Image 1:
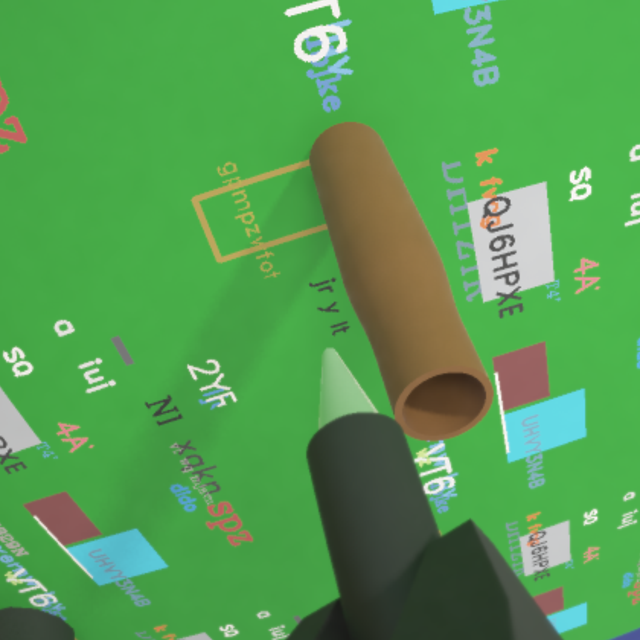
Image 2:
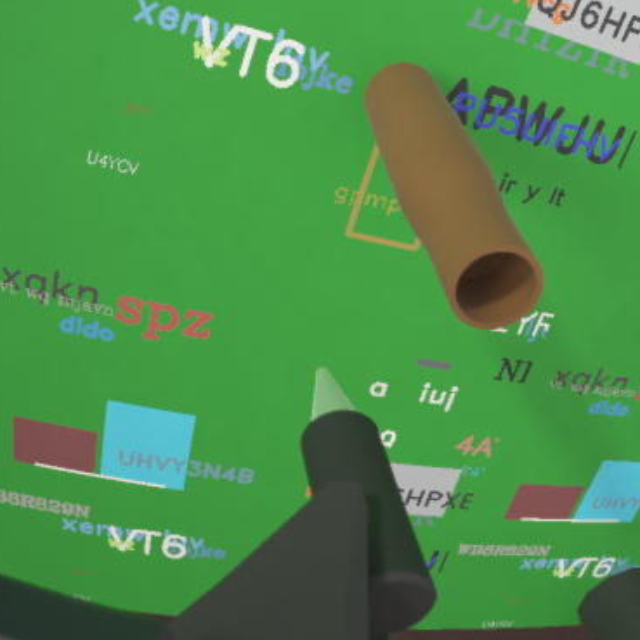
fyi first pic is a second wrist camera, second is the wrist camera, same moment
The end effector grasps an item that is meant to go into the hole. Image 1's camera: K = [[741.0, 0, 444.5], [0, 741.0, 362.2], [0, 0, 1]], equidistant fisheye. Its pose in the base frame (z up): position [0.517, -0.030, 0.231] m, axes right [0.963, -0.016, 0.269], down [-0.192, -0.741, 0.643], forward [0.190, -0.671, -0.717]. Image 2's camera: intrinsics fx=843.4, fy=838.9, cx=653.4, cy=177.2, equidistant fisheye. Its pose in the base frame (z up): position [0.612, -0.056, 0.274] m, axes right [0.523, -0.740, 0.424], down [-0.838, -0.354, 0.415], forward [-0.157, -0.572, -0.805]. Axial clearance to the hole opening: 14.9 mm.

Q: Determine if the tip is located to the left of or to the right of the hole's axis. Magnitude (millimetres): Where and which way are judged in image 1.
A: left, 17.2 mm
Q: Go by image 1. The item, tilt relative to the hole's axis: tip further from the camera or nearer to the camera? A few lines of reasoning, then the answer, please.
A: Tip at (329, 352)
30 mm back along its center line: (370, 496)
If it were straight, that would be at (364, 493)
The difference has a component of 4.3 px further from the camera
At about 4.56 px/mm, that's 4.3 / 4.56 = 0.9 mm
Its tail end leans asin(0.9 / 30) = 2° that way, so its tip points nearer to the camera
=> nearer
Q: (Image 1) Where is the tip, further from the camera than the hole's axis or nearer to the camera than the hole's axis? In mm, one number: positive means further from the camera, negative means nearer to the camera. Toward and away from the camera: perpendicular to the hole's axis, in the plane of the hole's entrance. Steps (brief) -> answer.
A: Image 1: tip at (329, 352), hole at (444, 405)
Image 2: tip at (322, 371), hole at (496, 288)
Let g be the gap along the axis, d the offset away from image 1's camera, and s the offset to the right in image 1
s ≈ -17.2 mm
In image 1 it looks -14.8 mm out along the axis: 0.73 g + 0.68 d + 0.05 s = -14.8
In image 2 it looks -38.7 mm across the axis (right is positive): 0.74 d + 0.68 s = -38.7
Solving: g = 14.9 mm, d = -36.5 mm
=> -36.5
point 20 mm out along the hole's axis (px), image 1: (472, 475)
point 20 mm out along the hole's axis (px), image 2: (524, 340)
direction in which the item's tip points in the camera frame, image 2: [-0.46, -0.41, 0.79]
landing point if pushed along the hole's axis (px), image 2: (314, 329)
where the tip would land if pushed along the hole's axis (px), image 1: (316, 300)
